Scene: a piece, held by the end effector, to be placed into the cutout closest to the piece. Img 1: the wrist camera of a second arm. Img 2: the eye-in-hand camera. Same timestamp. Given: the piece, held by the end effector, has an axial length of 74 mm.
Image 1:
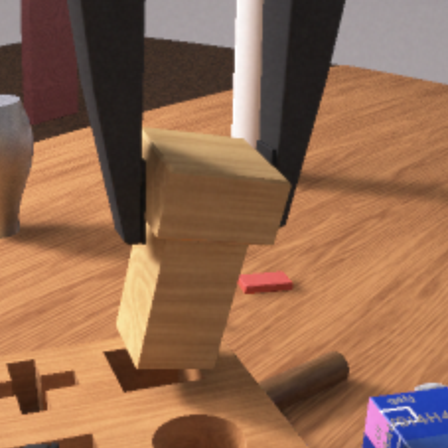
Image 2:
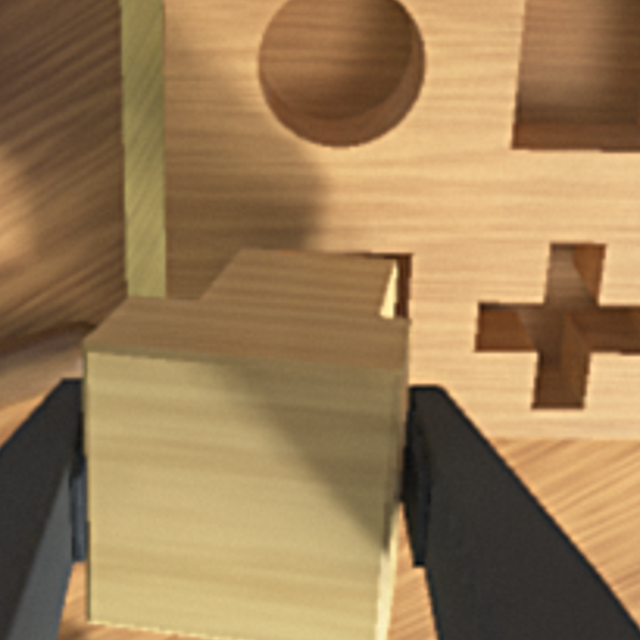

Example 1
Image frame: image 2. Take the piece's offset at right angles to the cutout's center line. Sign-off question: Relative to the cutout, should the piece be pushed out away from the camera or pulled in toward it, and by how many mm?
Out away from the camera, 3.5 mm
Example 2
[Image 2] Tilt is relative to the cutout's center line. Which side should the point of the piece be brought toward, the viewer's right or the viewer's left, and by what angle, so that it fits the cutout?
The viewer's left, 9.6°
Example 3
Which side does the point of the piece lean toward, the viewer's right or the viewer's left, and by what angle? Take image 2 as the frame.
The viewer's right, 9.6°
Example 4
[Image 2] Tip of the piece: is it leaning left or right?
Right.
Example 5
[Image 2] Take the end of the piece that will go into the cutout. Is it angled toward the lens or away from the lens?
Away from the lens
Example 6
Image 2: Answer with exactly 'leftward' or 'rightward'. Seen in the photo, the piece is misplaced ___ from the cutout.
leftward
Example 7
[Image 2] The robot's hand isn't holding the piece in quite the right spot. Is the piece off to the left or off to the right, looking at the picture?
It's off to the left.
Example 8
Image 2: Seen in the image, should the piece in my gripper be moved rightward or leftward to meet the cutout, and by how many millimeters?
Rightward, 2.8 mm
